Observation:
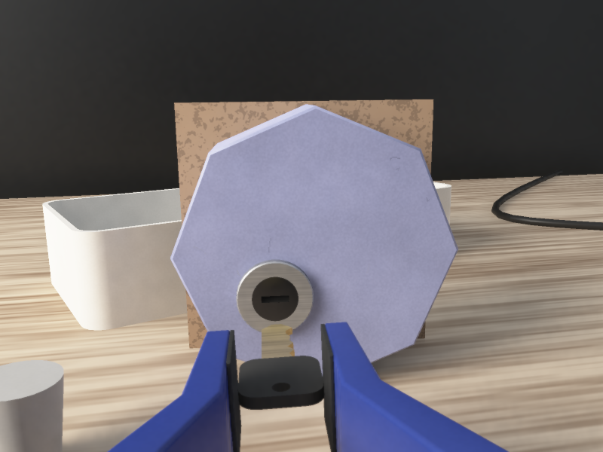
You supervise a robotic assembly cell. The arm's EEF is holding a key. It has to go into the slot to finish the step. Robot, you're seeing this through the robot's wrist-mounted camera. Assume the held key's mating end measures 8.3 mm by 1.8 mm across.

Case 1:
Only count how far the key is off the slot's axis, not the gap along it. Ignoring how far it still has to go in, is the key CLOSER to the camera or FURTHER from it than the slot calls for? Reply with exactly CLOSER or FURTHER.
FURTHER
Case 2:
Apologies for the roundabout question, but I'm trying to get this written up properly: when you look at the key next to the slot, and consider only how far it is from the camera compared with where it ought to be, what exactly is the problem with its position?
It's too far from the camera
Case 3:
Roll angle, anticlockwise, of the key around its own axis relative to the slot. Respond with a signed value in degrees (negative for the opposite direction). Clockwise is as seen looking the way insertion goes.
2
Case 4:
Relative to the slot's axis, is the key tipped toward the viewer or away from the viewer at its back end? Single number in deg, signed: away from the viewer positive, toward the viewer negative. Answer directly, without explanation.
0
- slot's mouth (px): (275, 299)
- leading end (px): (276, 327)
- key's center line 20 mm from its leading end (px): (279, 359)
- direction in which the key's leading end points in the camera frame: [-0.07, -0.23, 0.97]
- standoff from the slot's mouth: 19 mm
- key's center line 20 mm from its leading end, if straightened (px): (279, 359)
